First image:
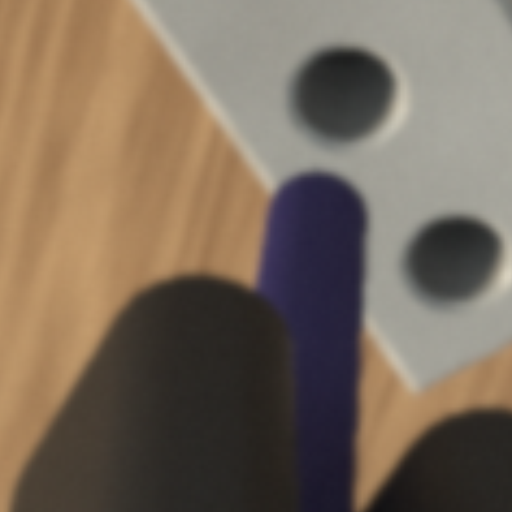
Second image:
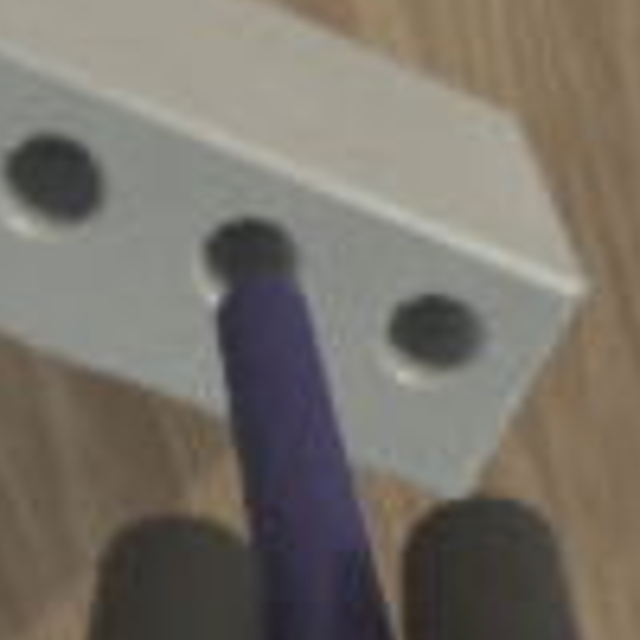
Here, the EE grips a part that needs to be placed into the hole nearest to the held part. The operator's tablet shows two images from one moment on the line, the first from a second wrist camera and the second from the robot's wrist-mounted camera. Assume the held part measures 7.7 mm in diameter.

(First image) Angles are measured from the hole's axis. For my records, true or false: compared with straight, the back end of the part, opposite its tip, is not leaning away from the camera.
True
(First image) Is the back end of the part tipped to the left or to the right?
left
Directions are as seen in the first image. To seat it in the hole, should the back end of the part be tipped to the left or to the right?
right
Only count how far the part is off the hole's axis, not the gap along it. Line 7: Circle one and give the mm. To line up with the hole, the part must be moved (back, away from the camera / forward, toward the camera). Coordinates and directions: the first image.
Forward, toward the camera, 2.4 mm
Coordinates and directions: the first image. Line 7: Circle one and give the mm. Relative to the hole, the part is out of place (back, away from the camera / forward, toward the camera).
Back, away from the camera, 2.4 mm
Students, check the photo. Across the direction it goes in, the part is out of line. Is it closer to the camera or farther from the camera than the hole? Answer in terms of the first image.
Farther
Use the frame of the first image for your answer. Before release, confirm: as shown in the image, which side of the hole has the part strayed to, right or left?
Left
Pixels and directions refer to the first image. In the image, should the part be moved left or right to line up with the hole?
Right
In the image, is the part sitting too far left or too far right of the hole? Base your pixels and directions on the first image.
Left
